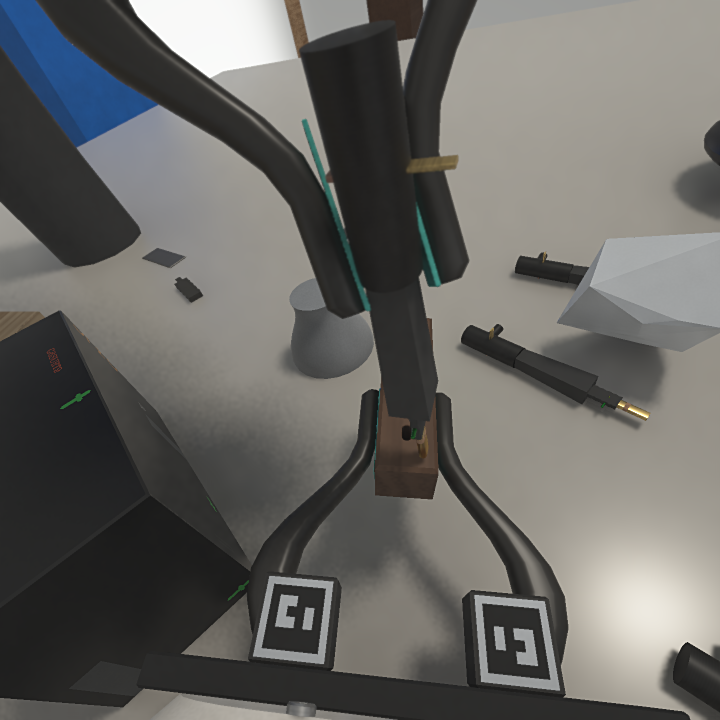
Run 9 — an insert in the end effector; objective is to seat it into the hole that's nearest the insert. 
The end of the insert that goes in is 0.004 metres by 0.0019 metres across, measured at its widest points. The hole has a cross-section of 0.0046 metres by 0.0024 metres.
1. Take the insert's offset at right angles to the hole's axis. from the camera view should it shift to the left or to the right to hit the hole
to the left
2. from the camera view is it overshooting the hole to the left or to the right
to the right
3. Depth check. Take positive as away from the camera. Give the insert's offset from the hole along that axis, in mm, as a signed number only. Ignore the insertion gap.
-6
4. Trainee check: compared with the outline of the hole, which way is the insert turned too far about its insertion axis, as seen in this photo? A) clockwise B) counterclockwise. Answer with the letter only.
A
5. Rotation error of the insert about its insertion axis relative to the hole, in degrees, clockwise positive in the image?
+12
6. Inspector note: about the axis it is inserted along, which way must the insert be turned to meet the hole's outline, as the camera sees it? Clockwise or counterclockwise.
counterclockwise
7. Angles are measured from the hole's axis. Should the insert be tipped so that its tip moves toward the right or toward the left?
Its tip should move toward the left.
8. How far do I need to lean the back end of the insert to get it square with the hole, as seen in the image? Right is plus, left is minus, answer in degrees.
10°
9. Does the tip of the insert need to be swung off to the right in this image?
No.
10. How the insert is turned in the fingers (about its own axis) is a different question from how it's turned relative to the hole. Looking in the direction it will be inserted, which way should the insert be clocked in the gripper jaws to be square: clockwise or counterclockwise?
Counterclockwise
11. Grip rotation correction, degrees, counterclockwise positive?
+29°
